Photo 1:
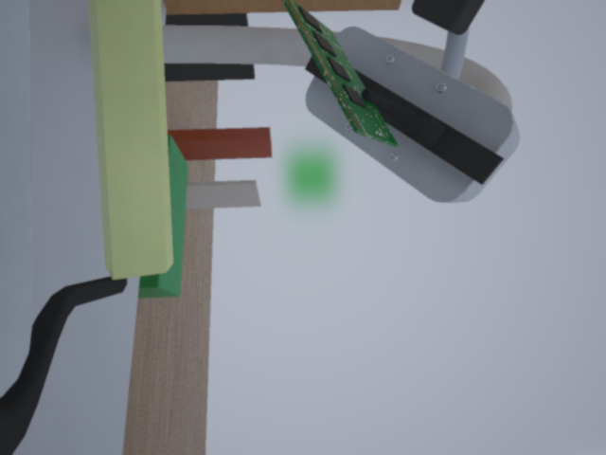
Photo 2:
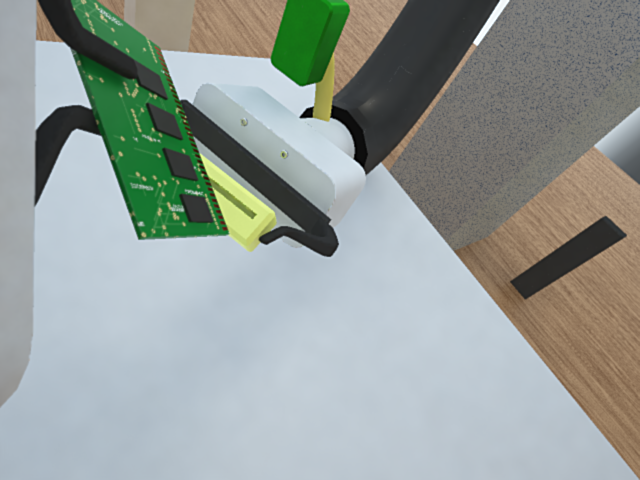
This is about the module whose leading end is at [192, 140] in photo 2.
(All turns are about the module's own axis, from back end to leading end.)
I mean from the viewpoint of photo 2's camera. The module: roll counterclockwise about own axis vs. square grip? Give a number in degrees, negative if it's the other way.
23.4
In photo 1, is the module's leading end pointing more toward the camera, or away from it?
toward
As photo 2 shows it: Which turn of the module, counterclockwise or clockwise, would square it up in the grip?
clockwise
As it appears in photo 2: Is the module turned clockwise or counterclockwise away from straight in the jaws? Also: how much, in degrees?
counterclockwise, 23.4 deg
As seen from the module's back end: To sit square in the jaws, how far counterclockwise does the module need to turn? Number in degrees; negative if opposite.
-23.4
